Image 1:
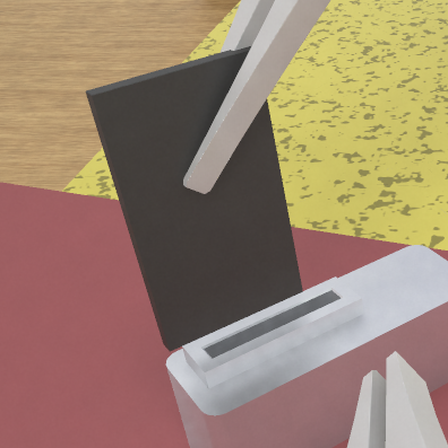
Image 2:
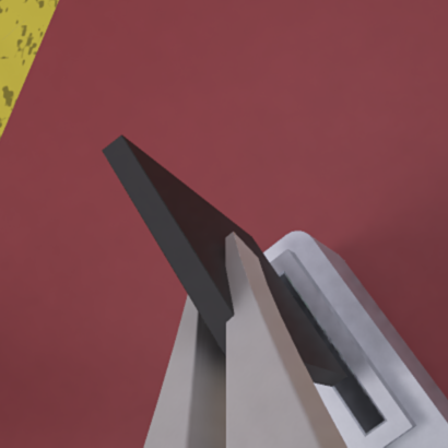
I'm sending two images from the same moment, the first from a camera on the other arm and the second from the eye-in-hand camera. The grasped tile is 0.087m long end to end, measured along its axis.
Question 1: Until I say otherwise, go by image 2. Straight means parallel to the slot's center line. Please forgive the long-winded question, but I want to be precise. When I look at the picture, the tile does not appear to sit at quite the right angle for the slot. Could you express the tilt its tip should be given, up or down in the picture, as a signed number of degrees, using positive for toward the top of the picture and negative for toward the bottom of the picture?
+3°
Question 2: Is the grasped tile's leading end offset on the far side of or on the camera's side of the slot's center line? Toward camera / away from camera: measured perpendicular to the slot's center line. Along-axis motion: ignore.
Far side
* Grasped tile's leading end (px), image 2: (290, 307)
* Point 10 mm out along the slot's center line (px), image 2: (312, 347)
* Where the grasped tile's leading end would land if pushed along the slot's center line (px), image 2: (298, 310)
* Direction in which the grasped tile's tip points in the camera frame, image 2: [0.34, 0.30, 0.89]
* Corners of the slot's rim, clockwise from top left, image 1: (203, 347), (331, 288), (341, 297), (212, 357)
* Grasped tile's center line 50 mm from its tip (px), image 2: (236, 276)
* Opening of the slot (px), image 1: (274, 321)
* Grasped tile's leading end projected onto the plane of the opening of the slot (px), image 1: (239, 336)
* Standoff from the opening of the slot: 8.3 mm
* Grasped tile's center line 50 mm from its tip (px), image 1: (203, 186)
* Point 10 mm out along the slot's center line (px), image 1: (270, 299)
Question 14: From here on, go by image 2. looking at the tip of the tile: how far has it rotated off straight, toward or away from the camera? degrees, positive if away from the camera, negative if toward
+3°
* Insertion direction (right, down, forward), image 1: [0.06, 0.80, 0.59]
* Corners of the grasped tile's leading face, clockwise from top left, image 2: (238, 246), (252, 236), (347, 376), (332, 387)
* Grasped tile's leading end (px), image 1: (235, 317)
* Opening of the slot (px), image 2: (322, 349)
